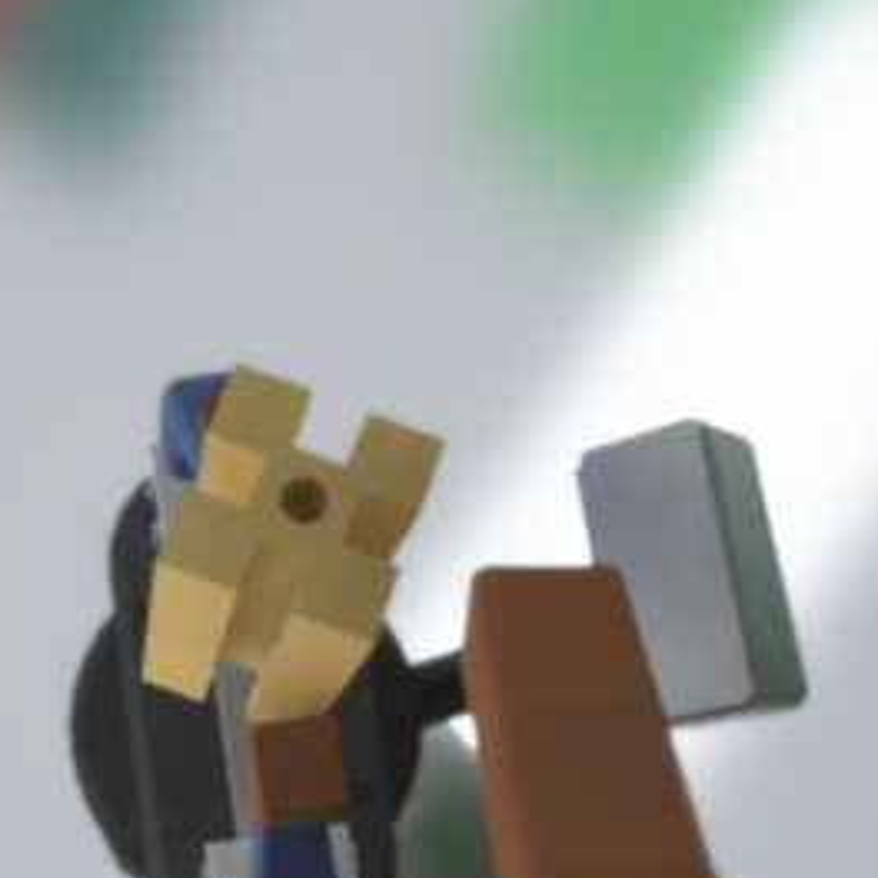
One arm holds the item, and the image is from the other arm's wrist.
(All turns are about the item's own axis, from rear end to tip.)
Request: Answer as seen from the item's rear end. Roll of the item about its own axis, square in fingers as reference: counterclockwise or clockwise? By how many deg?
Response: 29° counterclockwise

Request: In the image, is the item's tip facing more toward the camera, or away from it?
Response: Toward

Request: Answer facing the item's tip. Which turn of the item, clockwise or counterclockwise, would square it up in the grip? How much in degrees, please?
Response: 29° counterclockwise

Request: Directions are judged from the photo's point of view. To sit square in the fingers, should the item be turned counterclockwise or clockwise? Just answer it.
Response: Counterclockwise
